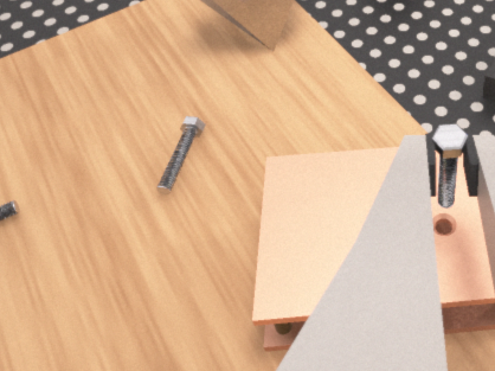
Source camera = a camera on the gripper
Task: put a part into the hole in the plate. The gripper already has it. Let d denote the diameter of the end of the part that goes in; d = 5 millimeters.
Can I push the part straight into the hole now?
Yes. It's lined up and straight, so slide it straight in.

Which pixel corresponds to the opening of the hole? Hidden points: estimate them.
(443, 224)

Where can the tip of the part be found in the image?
(445, 201)

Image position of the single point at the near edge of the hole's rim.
(443, 232)

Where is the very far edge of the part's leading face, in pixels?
(446, 193)

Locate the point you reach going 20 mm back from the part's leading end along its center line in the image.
(448, 159)

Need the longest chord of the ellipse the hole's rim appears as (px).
18

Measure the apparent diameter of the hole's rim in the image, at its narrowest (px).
16

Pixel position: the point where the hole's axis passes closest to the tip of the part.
(445, 201)

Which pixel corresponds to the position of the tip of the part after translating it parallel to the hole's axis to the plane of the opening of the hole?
(444, 224)
